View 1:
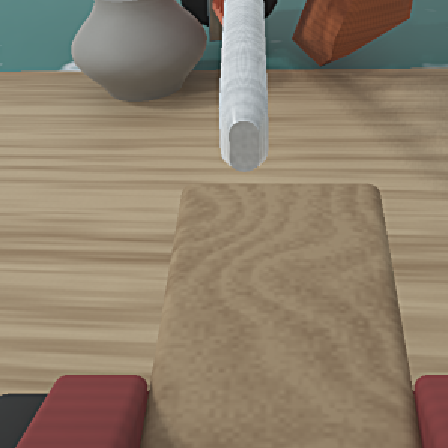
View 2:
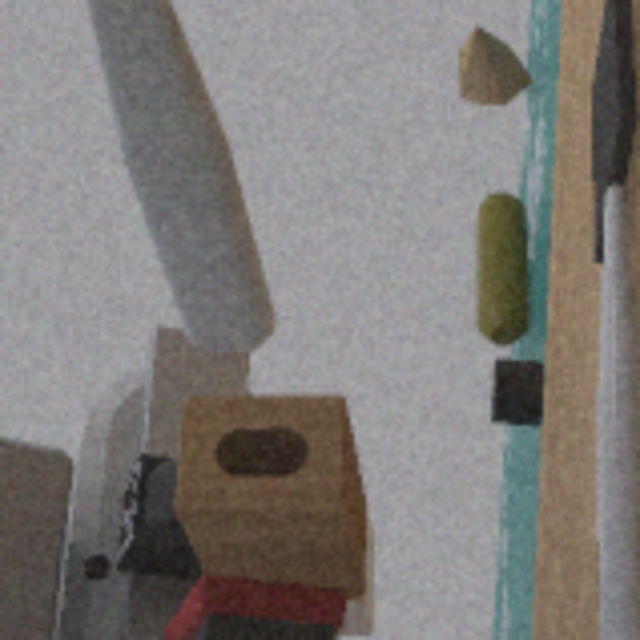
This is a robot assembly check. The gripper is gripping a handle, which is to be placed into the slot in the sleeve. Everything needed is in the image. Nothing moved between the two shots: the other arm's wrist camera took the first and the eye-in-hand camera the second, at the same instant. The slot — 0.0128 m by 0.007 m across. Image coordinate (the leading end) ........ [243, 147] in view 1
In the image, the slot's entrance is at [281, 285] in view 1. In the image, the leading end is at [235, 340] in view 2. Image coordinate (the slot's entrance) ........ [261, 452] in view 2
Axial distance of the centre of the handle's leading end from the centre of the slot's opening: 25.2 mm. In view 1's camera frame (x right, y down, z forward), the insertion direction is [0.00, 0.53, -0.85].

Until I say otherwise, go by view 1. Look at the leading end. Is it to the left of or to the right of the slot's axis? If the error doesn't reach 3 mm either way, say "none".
Left
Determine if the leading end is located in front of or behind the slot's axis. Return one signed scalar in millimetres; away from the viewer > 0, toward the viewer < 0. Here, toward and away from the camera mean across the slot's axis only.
0.0
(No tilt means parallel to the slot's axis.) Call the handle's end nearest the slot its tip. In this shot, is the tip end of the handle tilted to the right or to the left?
It's tilted to the right.
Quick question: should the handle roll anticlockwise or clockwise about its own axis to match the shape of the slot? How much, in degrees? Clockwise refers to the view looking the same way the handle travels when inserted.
0 degrees
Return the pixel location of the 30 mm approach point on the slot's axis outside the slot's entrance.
[281, 128]
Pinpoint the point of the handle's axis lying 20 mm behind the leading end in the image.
[244, 69]
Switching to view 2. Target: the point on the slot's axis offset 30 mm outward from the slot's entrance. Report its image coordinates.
[230, 354]
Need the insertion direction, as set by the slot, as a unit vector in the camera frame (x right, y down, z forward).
[0.05, 0.55, 0.83]
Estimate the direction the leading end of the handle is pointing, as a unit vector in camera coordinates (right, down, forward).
[0.06, 0.58, 0.81]
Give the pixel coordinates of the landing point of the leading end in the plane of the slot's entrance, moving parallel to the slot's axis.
[261, 423]
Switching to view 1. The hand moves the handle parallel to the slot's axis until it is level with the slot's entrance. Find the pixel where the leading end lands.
[234, 283]
